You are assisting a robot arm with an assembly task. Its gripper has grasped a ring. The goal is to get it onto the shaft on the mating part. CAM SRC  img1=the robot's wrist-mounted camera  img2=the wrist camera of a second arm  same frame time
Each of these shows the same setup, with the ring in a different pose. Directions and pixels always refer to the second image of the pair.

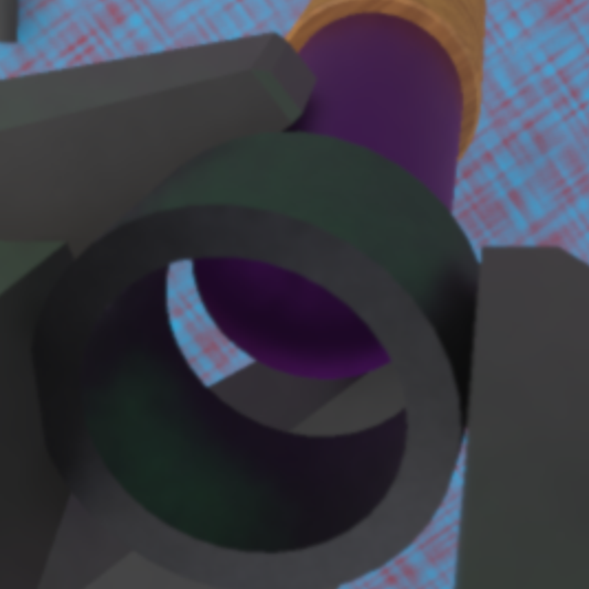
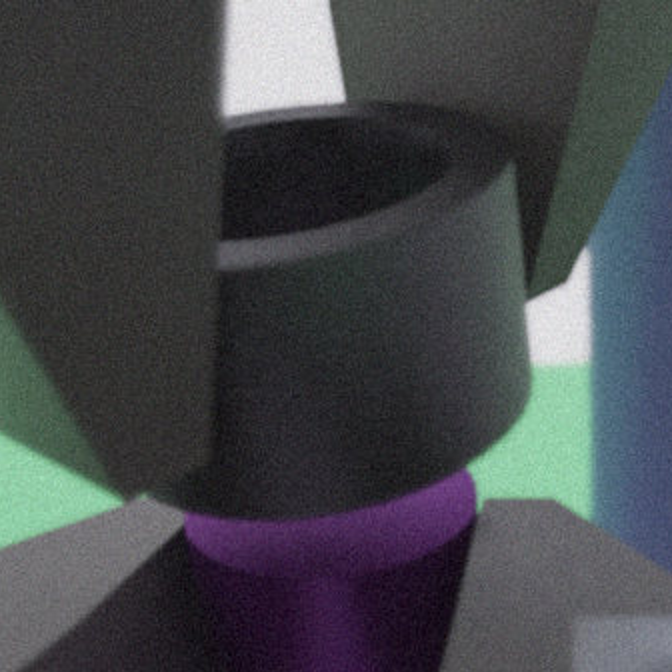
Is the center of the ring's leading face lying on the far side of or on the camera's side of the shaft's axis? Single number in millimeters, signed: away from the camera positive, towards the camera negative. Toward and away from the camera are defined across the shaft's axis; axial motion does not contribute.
-0.4

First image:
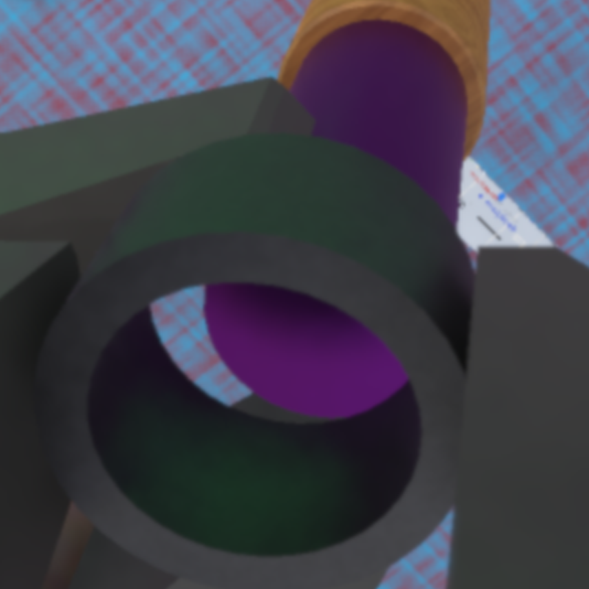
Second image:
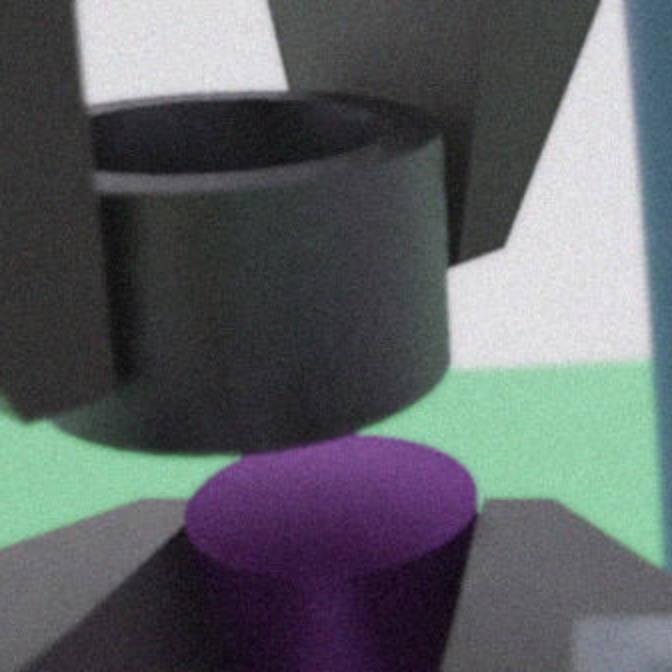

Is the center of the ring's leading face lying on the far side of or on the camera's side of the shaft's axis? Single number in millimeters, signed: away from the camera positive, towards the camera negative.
4.7

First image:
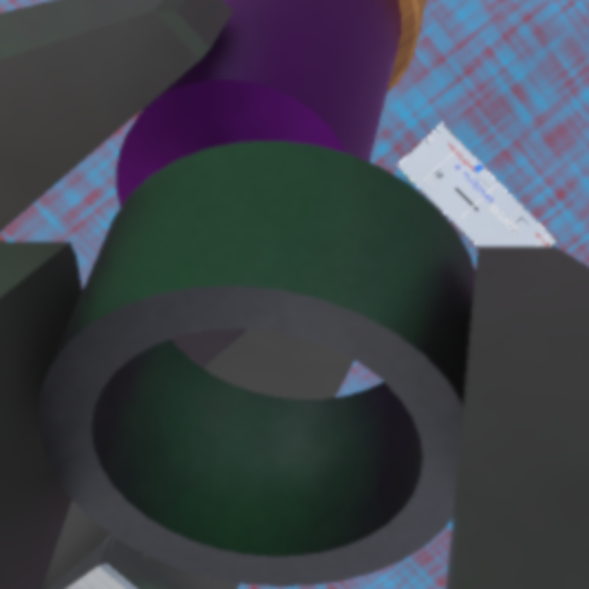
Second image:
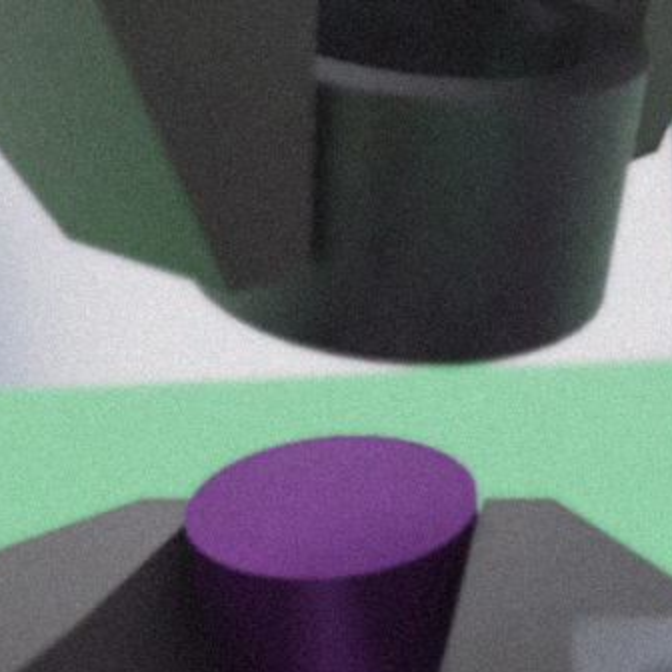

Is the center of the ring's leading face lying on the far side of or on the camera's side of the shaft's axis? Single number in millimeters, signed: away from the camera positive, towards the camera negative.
4.2

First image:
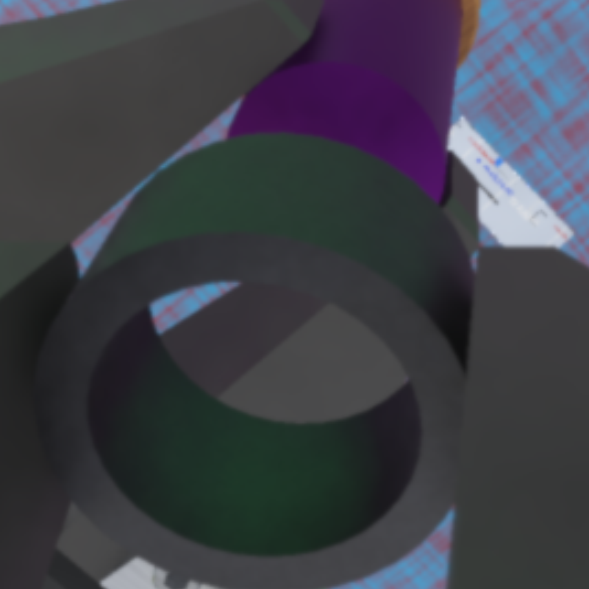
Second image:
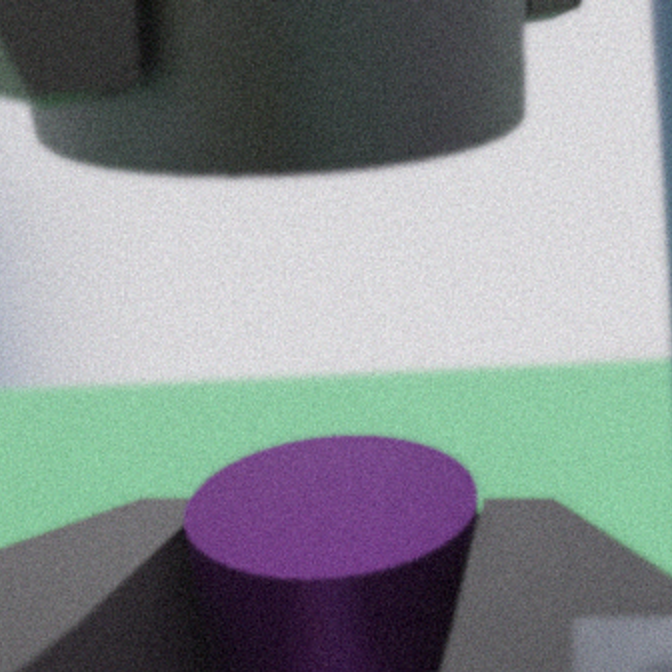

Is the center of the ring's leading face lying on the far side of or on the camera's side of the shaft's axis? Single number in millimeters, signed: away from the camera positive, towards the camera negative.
0.0

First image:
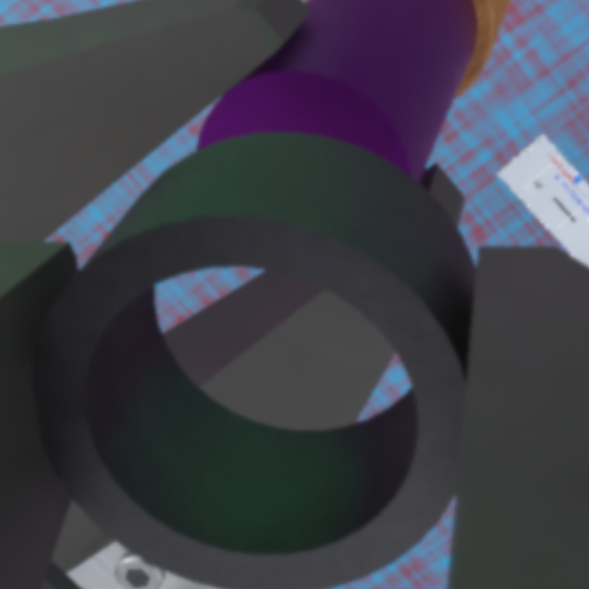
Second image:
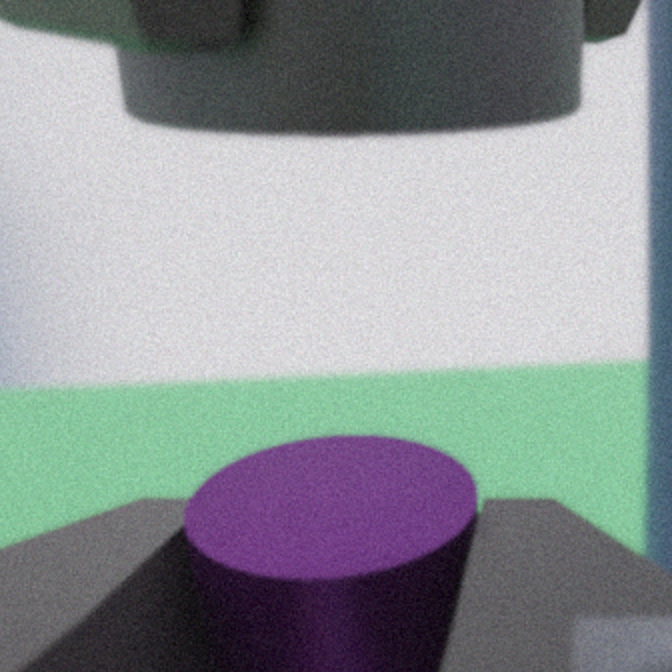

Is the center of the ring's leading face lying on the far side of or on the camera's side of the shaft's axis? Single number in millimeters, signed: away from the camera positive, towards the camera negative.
4.8
